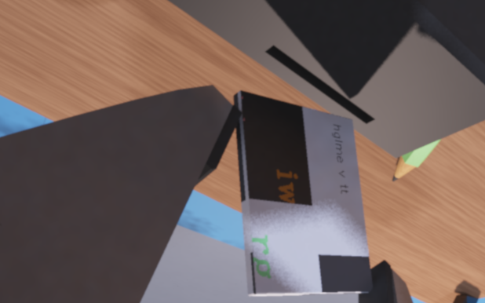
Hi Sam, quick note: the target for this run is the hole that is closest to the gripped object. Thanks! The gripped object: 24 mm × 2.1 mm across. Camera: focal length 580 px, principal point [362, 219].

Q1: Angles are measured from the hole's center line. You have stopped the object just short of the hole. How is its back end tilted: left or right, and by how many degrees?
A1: Right, 17.5°

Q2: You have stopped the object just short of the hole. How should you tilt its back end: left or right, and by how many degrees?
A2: Left, 17.5°

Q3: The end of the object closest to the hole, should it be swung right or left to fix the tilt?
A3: It should be swung right.

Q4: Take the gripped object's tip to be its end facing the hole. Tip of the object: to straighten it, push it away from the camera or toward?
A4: Away

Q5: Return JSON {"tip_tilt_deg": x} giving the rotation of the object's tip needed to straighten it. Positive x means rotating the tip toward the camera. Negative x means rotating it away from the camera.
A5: {"tip_tilt_deg": -11.3}

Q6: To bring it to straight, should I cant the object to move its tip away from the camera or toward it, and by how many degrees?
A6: Tip away from the camera, 11.3°

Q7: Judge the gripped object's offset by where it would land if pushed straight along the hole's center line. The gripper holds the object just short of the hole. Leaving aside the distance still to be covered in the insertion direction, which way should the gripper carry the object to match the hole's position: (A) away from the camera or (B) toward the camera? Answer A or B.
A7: A

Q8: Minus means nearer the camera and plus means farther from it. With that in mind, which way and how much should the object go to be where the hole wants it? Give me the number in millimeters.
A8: +1.9 mm

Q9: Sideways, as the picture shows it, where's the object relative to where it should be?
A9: Too far left

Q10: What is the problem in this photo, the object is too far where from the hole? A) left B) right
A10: A
